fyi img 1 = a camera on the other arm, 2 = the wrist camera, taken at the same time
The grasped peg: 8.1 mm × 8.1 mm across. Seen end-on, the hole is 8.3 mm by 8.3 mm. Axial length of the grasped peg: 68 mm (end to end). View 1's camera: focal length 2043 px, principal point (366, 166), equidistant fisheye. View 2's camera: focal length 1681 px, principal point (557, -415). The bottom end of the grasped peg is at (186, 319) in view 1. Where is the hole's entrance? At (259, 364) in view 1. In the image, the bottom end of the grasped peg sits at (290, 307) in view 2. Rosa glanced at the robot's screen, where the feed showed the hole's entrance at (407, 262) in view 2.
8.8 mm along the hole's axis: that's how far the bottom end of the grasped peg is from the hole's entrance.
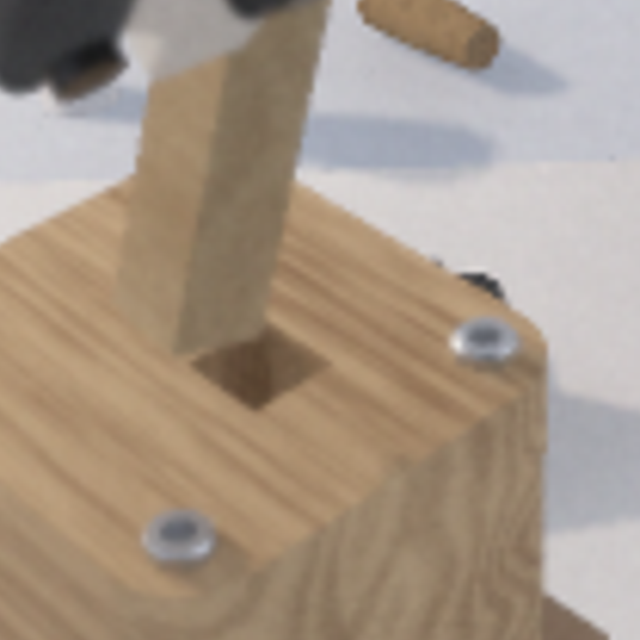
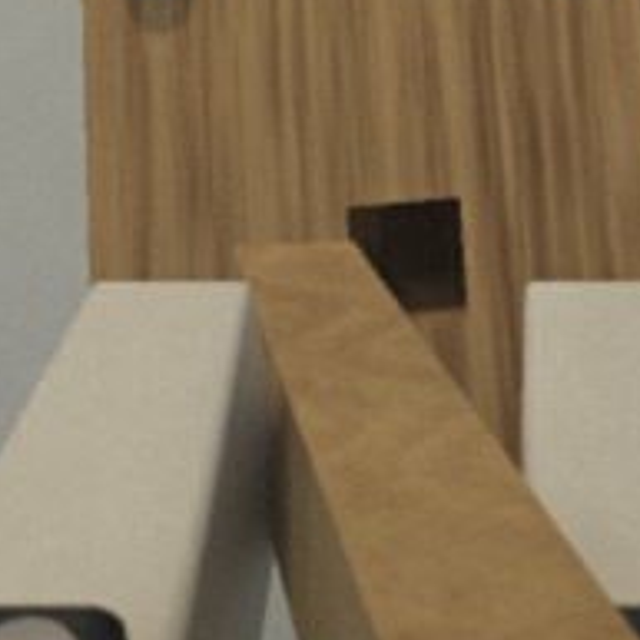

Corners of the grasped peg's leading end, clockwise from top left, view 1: (112, 301), (200, 282), (261, 337), (171, 358)
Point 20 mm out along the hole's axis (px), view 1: (240, 149)
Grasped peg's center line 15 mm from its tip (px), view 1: (220, 139)
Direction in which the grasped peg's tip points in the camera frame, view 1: [-0.20, 0.88, 0.44]
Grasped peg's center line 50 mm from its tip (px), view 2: (431, 614)
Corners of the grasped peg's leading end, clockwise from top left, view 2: (232, 246), (352, 240), (349, 367), (227, 375)
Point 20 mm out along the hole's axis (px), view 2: (377, 316)
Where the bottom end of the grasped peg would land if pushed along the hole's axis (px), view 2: (310, 284)
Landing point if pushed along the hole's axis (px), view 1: (197, 410)
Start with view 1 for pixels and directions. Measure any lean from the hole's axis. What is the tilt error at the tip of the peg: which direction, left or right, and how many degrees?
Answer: Left, 15°
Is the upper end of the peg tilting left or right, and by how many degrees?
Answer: Right, 15 degrees
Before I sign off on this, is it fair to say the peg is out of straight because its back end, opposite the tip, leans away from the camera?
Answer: Yes
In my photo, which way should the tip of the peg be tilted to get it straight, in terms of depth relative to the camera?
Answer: Away from the camera
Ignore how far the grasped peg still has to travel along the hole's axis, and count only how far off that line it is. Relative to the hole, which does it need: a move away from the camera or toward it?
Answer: away
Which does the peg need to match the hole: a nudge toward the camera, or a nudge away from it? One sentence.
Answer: It needs a nudge away from the camera.
